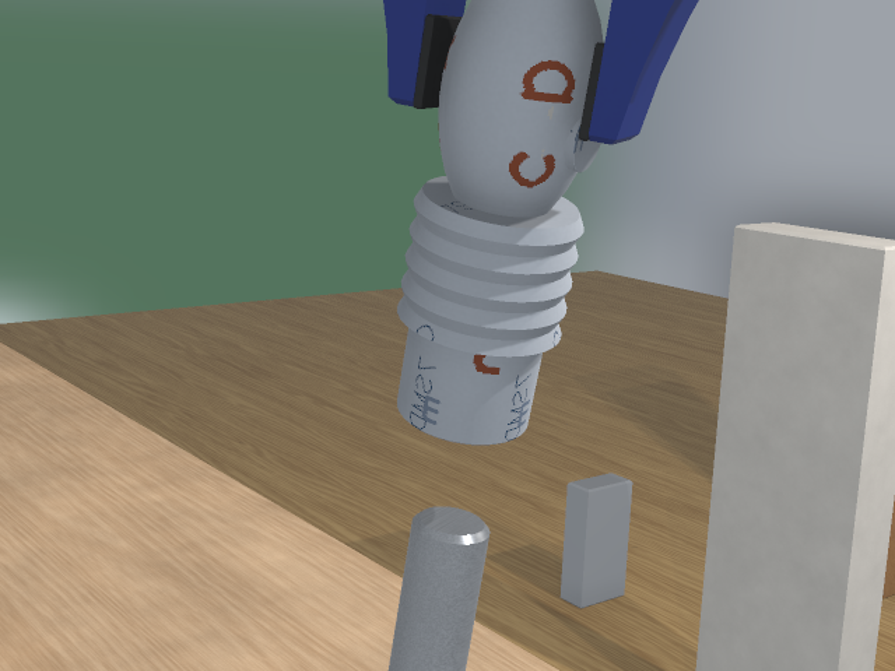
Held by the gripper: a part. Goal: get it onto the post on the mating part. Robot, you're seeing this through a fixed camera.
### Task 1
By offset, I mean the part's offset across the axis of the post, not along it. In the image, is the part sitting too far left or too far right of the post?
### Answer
Left
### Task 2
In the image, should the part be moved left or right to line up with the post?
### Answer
Right
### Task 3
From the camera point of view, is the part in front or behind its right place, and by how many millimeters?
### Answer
Behind, 1.0 mm
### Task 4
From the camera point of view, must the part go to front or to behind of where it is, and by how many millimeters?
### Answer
To front, 1.0 mm
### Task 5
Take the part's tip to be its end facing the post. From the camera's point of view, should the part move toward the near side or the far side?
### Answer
Toward the near side.
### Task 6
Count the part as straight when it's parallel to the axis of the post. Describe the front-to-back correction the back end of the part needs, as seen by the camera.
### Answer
Leaning away from the camera
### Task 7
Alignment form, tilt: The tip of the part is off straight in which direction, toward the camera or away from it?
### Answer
The tip is off straight by 8° away from the camera.
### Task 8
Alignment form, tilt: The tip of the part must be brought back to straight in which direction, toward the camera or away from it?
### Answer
The tip must be brought back 8° toward the camera.
